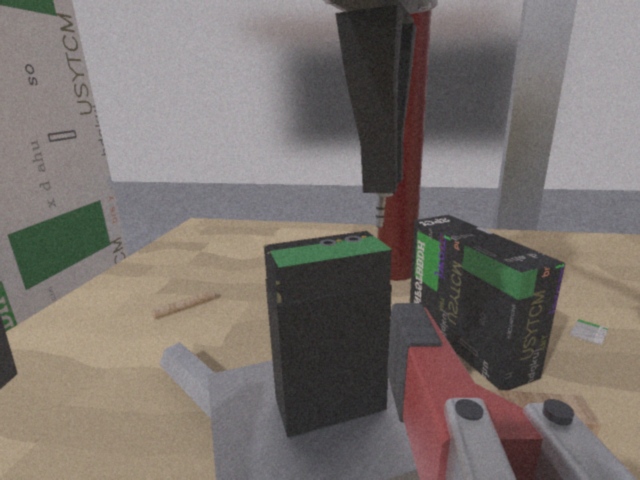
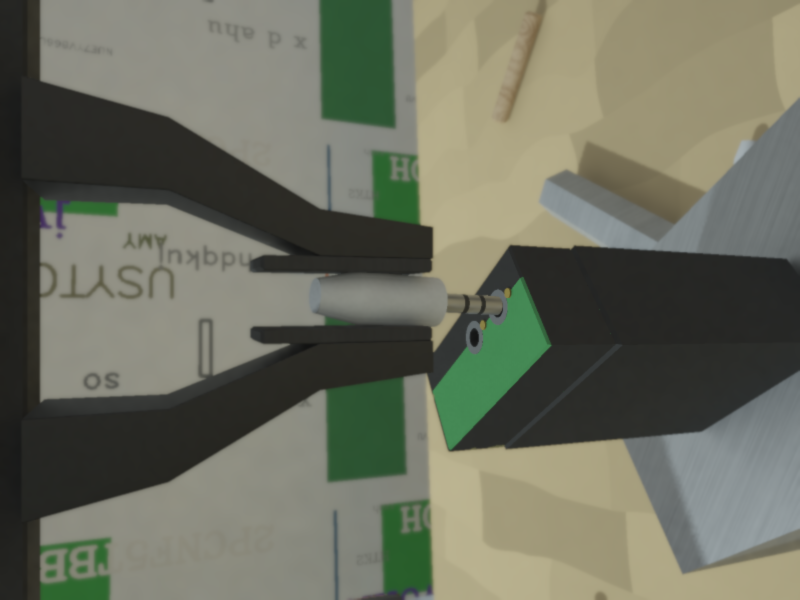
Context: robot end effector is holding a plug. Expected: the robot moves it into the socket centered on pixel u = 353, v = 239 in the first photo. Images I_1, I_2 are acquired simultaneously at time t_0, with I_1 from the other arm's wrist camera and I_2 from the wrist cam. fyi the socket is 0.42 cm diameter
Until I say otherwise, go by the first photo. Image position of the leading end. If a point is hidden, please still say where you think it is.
(378, 226)
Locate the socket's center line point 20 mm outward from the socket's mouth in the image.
(353, 193)
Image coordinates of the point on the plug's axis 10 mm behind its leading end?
(380, 203)
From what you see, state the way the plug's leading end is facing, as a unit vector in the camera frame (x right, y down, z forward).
[-0.05, 0.94, 0.35]
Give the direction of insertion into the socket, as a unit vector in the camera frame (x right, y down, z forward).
[0.03, 0.93, 0.36]
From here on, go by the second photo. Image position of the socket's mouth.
(497, 307)
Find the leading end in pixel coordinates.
(499, 305)
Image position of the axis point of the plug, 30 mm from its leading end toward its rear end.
(350, 297)
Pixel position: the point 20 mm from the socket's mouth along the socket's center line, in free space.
(409, 306)
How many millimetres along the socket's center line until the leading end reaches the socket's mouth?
6.4 mm
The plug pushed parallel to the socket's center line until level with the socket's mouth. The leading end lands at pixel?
(527, 306)
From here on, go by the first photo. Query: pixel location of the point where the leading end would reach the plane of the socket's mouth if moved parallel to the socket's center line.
(378, 240)
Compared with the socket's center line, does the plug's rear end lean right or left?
right
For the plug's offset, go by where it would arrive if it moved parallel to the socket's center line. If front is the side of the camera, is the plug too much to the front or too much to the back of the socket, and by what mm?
Too much to the front, 1.8 mm.
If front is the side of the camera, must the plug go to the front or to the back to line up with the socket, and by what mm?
To the back, 1.8 mm.
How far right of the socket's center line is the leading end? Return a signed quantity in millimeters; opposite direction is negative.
+10.5
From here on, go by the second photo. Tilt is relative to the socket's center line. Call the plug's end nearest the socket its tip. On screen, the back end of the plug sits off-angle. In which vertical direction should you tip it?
Down
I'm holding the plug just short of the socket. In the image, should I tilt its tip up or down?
Up
